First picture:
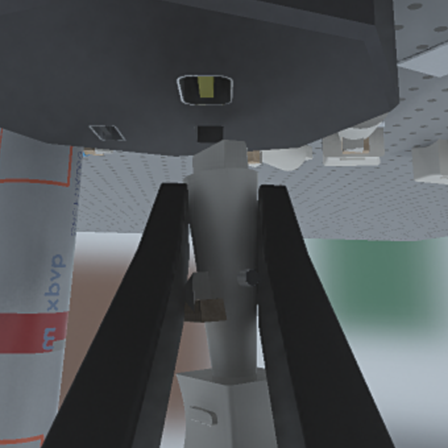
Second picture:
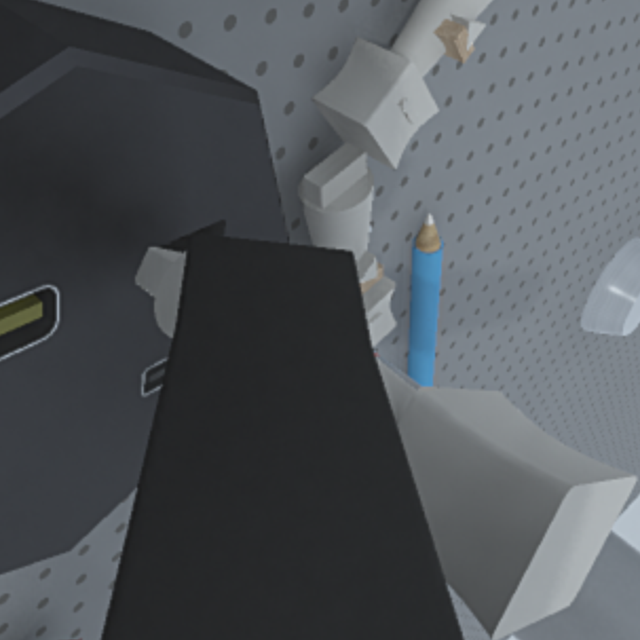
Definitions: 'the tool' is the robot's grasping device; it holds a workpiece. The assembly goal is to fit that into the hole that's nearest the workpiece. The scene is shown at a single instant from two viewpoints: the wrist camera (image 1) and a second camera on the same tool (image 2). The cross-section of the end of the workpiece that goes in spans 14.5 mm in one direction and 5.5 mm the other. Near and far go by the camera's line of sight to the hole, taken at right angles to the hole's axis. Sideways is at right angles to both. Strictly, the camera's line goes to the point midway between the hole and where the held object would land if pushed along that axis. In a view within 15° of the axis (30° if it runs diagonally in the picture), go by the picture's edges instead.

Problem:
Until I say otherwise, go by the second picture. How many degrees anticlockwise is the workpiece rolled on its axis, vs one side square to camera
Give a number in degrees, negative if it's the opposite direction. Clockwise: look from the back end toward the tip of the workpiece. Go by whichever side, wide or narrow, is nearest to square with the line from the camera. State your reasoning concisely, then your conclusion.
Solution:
Across its tip, its midline runs from (168, 286) to (183, 253)
Square to the camera, that would run from (165, 285) to (187, 254)
So it's rolled about 16° anticlockwise
Answer: 16
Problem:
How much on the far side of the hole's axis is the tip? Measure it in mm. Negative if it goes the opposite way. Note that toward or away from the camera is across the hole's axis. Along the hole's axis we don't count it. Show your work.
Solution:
The second picture: tip at (176, 270), hole at (186, 251)
The first picture: tip at (217, 149), hole at (209, 134)
Let g be the gap along the axis, d the offset away from the second picture's camera, and s the offset downward in the second picture
s ≈ 3.0 mm
In the second picture it looks 0.5 mm out along the axis: 0.81 g + 0.59 d - 0.01 s = 0.5
In the first picture it looks 1.8 mm across the axis (right is positive): -0.72 d - 0.7 s = 1.8
Solving: g = 4.6 mm, d = -5.4 mm
Answer: -5.4
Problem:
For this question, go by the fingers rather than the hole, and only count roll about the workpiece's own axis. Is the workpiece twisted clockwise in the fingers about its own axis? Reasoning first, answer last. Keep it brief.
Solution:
Across its tip, its midline runs from (168, 286) to (183, 253)
Square in the fingers, that would run from (176, 285) to (176, 254)
So it's rolled about 30° clockwise
Answer: yes
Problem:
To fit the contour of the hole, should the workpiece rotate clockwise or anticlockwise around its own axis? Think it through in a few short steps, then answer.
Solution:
Across its tip, its midline runs from (168, 286) to (183, 253)
Matched to the hole, that would run from (176, 285) to (176, 254)
So it's rolled about 30° clockwise
Answer: anticlockwise
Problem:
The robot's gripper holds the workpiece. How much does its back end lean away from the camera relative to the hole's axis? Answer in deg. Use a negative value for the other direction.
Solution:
-5
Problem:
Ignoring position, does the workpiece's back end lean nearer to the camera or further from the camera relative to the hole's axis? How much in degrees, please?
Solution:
5° nearer
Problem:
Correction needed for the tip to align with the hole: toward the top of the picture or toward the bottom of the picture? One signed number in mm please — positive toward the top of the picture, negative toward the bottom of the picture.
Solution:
3.0
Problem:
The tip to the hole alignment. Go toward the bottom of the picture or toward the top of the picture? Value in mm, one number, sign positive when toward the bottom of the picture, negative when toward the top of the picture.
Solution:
-3.0
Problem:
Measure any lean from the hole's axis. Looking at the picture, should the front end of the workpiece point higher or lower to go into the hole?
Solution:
higher
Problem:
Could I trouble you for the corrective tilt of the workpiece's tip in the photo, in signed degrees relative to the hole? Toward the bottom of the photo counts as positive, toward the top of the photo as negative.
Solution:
-2°
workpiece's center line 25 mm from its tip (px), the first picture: (226, 270)
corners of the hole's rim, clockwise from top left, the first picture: (194, 125), (223, 126), (223, 143), (197, 142)
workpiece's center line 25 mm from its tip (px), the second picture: (304, 361)
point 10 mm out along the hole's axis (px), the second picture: (231, 286)
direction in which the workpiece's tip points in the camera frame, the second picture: [-0.65, -0.37, 0.66]
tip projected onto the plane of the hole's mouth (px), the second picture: (155, 253)
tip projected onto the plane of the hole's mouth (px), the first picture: (218, 128)
